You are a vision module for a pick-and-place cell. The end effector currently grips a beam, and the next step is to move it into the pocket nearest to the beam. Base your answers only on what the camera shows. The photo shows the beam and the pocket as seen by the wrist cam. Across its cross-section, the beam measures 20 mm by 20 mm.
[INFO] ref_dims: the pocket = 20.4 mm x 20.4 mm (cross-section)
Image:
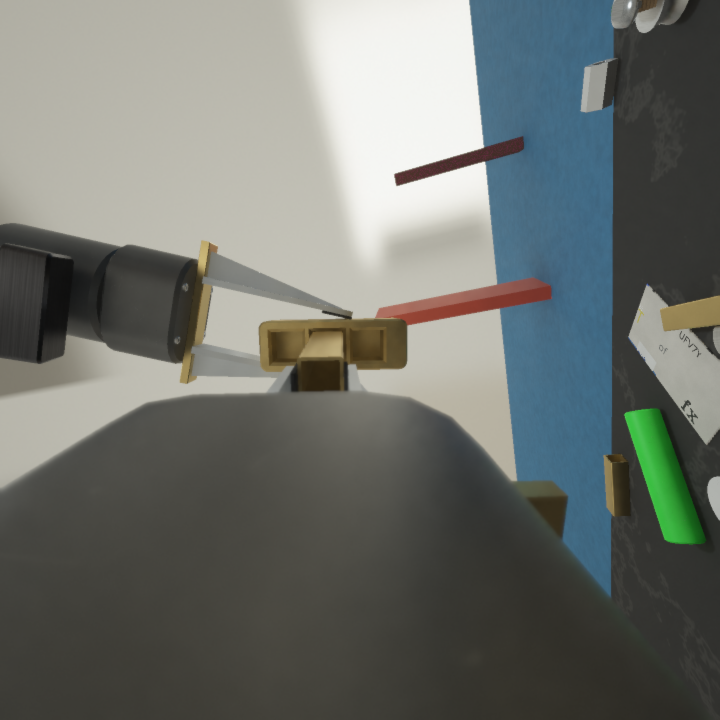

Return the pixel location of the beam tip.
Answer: x=327, y=346

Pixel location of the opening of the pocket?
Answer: x=327, y=346

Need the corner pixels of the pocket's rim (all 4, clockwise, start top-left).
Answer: x=311, y=331, x=342, y=330, x=343, y=361, x=312, y=362

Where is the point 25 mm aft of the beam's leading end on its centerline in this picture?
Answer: x=326, y=354

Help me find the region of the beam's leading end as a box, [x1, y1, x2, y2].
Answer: [311, 331, 343, 361]

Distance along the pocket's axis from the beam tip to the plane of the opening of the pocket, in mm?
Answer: Hard to tell from nearly end-on: probably 0 to 9 mm. A side view would help.

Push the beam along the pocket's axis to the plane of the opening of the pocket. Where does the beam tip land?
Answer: x=327, y=346

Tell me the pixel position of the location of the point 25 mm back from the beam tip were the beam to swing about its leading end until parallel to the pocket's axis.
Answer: x=326, y=351

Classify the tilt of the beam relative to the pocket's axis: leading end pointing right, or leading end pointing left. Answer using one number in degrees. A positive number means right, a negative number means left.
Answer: +0.8

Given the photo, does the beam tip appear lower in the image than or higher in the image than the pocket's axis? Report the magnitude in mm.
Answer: 0.0 mm

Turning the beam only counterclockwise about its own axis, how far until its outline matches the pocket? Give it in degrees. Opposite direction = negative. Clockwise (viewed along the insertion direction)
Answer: 0.0

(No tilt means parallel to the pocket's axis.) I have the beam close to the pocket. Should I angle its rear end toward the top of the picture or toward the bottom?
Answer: Top

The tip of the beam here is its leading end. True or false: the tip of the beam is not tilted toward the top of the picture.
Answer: False

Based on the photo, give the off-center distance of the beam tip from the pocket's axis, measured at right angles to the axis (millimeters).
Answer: 0.1
